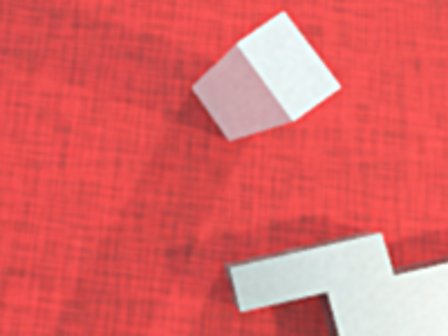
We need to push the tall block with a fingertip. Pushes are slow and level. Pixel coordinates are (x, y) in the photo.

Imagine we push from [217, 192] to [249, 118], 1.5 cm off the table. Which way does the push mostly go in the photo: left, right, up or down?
up

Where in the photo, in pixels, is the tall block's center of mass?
[251, 87]

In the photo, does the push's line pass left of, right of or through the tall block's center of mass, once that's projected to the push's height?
Right of it

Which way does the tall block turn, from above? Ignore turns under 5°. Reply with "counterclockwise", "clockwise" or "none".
counterclockwise
